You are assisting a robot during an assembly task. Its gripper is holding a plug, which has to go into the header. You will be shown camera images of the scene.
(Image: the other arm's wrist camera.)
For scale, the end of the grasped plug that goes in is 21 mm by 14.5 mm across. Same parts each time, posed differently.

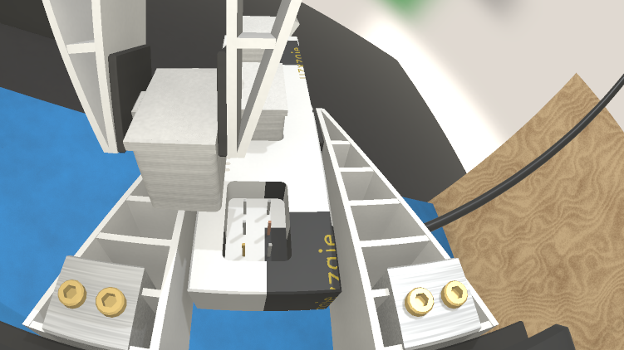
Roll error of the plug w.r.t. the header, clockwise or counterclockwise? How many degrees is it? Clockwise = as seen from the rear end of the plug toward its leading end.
0.3° clockwise
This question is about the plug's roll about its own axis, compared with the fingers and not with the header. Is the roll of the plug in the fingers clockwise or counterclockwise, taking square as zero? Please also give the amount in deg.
0.0°
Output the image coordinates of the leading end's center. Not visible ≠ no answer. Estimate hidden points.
x=192, y=172
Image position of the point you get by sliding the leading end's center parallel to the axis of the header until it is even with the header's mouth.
x=197, y=195

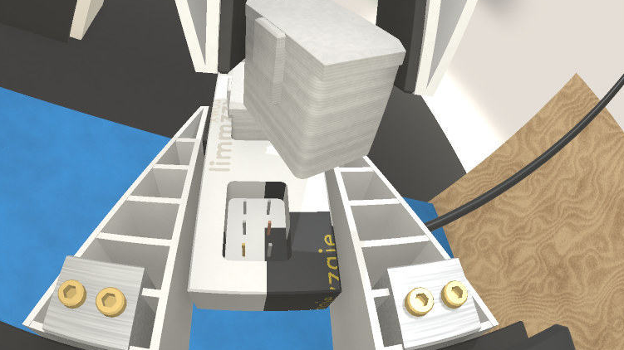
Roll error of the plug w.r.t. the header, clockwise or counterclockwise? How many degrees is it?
25.1° counterclockwise
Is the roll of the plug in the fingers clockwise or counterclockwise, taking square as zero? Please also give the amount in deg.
32.0° counterclockwise
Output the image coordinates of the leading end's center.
x=303, y=126
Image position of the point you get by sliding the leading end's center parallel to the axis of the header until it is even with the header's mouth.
x=287, y=208

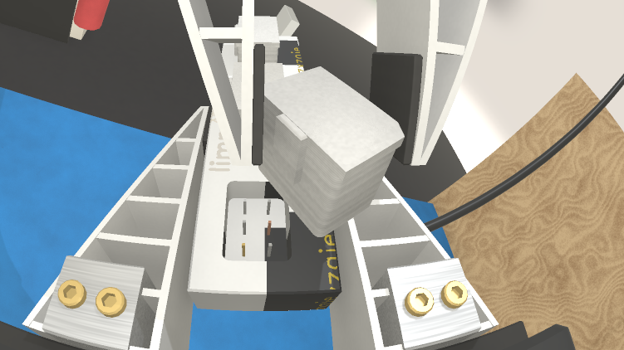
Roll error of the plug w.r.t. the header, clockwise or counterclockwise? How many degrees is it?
31.9° counterclockwise
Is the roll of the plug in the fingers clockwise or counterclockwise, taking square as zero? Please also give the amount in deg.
31.9° counterclockwise
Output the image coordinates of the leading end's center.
x=313, y=185
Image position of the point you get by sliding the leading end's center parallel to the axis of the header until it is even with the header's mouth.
x=304, y=216

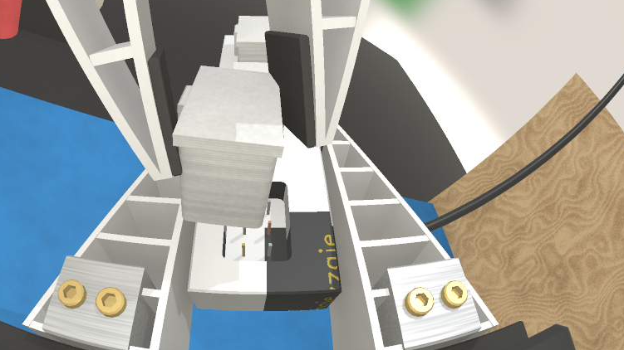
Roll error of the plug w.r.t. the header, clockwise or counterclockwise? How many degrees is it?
1.8° clockwise
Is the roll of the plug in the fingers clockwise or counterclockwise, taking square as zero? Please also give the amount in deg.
16.9° clockwise
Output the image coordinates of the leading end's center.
x=226, y=184
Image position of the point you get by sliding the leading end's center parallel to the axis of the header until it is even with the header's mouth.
x=229, y=217

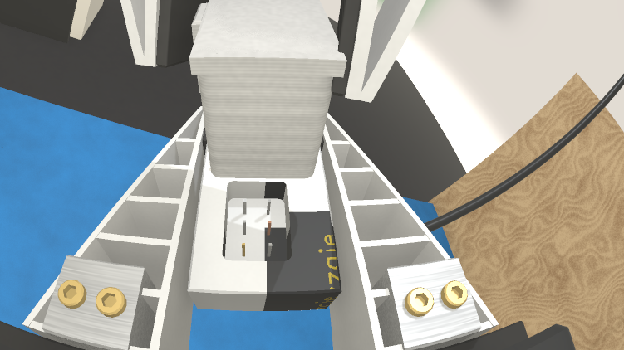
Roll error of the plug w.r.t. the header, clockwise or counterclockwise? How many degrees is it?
0.0°
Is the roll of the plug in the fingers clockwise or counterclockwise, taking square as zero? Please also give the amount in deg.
14.7° counterclockwise
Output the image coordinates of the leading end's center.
x=262, y=126
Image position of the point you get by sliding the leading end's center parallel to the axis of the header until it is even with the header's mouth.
x=257, y=218

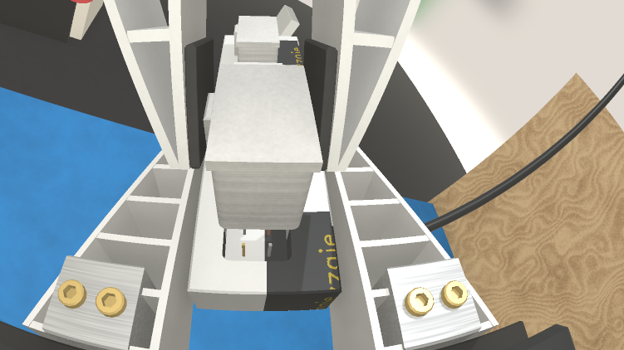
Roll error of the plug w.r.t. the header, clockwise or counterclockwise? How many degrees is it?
0.0°
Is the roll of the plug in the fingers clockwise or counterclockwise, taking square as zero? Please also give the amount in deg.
0.0°
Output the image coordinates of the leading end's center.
x=259, y=182
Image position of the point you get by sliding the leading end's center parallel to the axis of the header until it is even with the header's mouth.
x=257, y=218

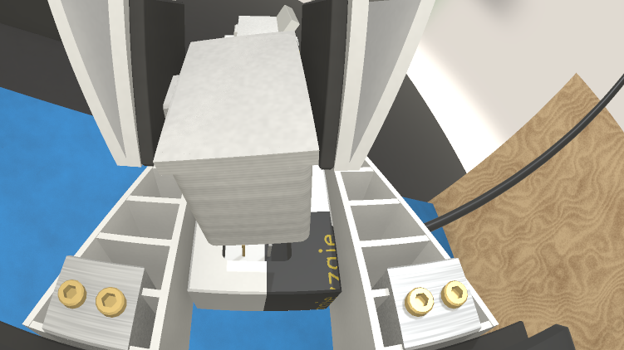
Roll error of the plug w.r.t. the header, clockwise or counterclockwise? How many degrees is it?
0.1° counterclockwise
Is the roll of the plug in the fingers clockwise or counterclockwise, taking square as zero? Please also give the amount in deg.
0.0°
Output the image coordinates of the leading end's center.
x=257, y=184
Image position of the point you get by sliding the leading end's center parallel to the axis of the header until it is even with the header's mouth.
x=254, y=247

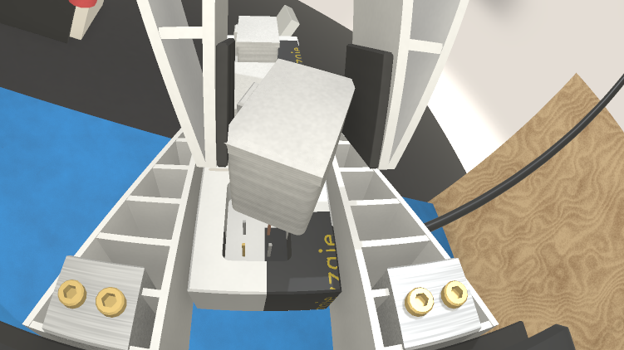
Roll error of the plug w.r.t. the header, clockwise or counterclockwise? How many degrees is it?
24.6° clockwise
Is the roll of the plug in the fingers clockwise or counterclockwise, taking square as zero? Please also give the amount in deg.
24.5° clockwise
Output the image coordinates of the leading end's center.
x=286, y=180
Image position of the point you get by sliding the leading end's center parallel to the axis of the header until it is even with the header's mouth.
x=280, y=215
